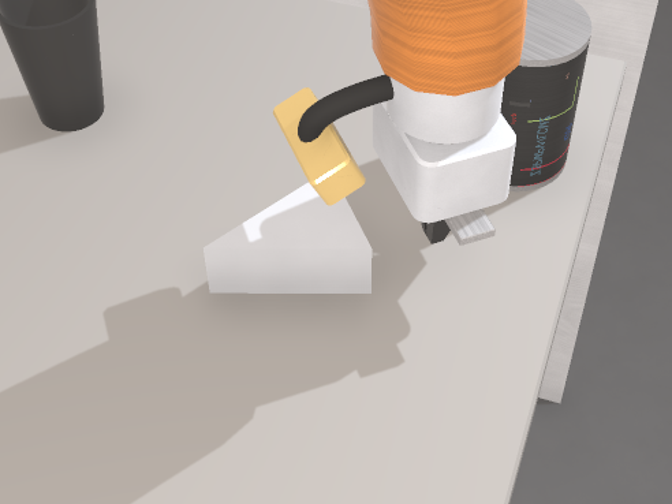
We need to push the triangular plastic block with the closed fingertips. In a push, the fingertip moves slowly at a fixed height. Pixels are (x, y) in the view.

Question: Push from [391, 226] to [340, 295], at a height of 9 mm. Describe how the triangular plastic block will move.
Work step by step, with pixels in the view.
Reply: In the view, it goes mostly down.
The center of mass is at [303, 243]. Projected to the push's height, it's at [304, 256].
The push's line passes right of the center of mass.
Pushing down, right of the center of mass, turns it clockwise.
Answer: It slides, and turns clockwise by about 30° (seen from above).
